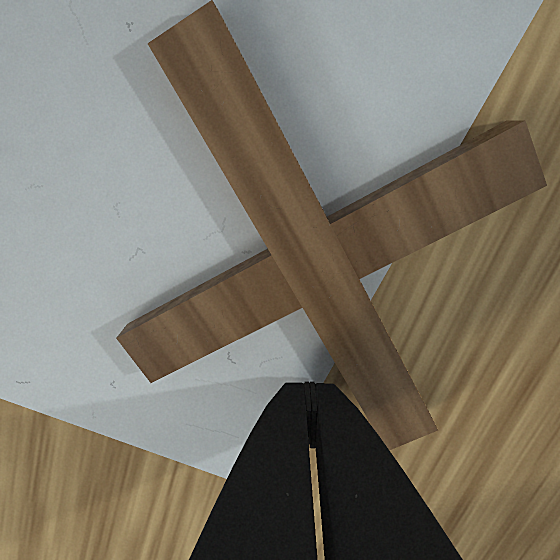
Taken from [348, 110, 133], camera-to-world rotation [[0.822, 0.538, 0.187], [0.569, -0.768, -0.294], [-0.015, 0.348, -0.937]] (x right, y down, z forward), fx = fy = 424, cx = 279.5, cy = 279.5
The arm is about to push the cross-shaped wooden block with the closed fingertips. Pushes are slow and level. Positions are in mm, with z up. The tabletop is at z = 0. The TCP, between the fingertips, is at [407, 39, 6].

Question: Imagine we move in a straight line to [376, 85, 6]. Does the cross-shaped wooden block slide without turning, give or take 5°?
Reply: Yes.

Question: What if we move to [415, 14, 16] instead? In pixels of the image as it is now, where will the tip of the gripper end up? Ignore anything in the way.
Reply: [285, 475]

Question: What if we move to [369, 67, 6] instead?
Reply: [263, 279]

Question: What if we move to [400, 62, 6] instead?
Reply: [331, 342]

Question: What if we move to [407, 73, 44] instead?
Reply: [396, 397]
